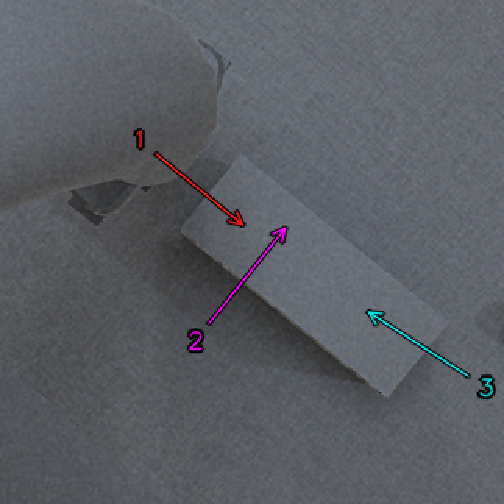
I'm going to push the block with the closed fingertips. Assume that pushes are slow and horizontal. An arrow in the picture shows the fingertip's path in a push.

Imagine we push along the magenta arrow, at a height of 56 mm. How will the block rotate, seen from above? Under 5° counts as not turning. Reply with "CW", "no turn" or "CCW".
CW
